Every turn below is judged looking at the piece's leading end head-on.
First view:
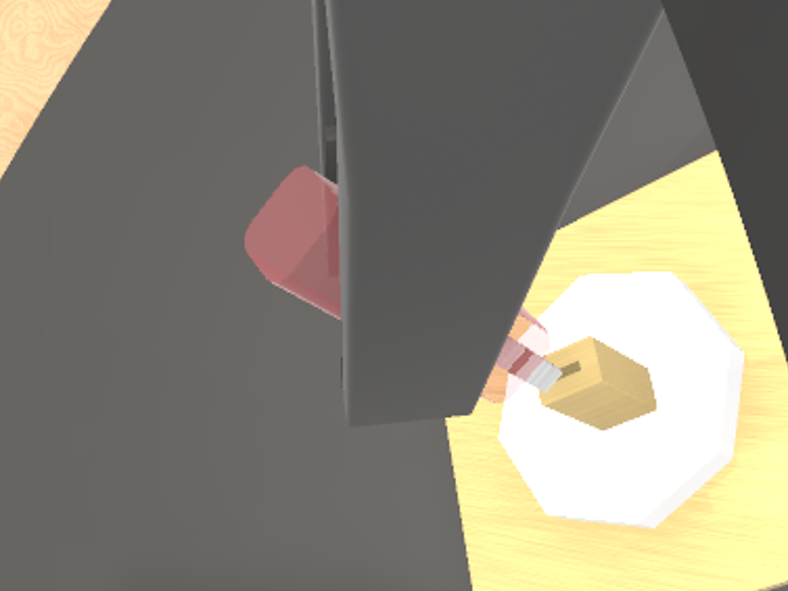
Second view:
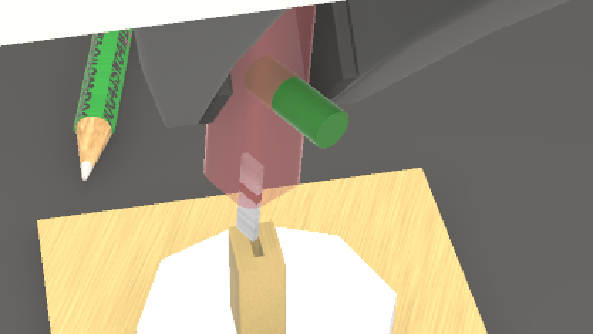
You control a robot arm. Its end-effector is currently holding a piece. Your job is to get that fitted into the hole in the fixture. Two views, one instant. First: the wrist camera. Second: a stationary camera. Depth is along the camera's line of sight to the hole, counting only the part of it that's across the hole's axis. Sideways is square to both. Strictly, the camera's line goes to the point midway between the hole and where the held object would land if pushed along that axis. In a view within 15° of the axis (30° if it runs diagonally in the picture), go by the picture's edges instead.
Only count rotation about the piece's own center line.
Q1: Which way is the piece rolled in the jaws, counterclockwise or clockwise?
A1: Clockwise

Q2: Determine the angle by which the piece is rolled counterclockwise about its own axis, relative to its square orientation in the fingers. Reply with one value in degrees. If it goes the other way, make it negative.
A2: -30
